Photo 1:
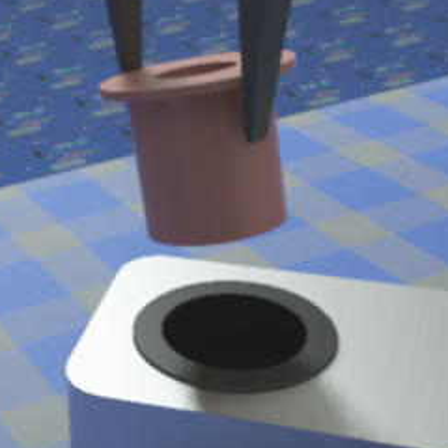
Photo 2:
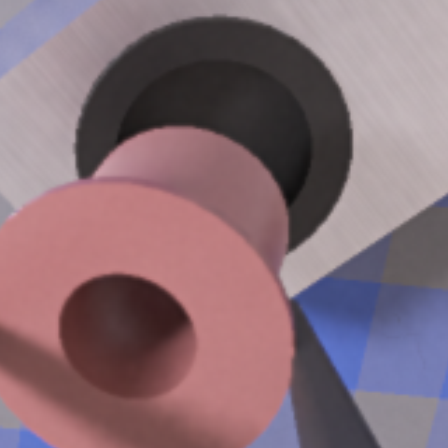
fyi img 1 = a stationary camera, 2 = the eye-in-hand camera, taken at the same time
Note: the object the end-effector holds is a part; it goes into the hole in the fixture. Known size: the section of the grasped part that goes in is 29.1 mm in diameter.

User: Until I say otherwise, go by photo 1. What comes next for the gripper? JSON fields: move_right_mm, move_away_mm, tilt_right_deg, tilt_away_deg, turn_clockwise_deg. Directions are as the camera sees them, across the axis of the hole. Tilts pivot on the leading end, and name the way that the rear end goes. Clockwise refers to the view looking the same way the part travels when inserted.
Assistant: {"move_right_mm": 4.3, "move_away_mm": -3.4, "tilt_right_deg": 9, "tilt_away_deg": -12, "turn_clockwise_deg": 0}
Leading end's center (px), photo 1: (216, 224)
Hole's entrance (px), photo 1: (233, 329)
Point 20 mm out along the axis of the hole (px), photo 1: (236, 248)
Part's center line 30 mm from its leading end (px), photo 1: (197, 83)
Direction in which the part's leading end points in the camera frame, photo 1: [0.19, 0.95, 0.26]
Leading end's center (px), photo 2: (185, 224)
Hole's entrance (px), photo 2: (213, 154)
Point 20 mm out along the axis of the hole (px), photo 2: (222, 207)
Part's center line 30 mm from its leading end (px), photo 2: (132, 326)
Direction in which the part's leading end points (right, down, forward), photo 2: [0.25, -0.42, 0.87]
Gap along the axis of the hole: 23.7 mm
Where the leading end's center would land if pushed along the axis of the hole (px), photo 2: (179, 160)
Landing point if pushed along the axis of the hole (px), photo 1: (213, 320)

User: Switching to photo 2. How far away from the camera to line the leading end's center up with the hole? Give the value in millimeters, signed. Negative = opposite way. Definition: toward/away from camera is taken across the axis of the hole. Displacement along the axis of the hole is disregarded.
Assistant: -0.2

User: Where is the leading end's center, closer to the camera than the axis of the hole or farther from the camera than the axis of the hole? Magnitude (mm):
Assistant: Farther, 0.2 mm

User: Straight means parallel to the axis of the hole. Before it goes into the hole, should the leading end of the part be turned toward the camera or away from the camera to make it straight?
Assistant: toward

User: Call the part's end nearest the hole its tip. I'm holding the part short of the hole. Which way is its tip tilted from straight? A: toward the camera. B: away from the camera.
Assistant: B
